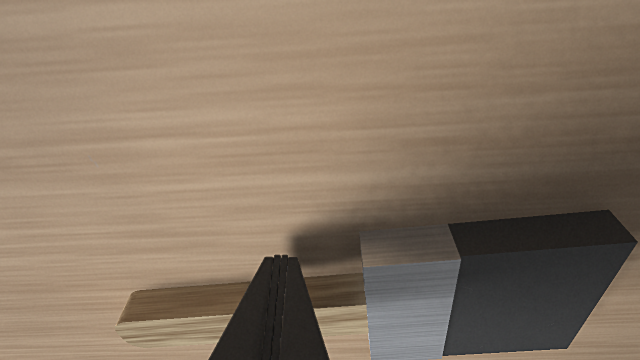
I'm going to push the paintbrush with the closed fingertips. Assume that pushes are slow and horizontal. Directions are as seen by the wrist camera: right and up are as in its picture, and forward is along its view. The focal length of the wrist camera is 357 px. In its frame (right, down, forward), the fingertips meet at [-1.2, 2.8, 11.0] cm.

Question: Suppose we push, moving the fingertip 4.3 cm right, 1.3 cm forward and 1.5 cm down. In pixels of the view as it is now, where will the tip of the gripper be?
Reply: [411, 306]

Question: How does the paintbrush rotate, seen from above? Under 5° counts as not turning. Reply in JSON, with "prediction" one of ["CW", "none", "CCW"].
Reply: {"prediction": "none"}
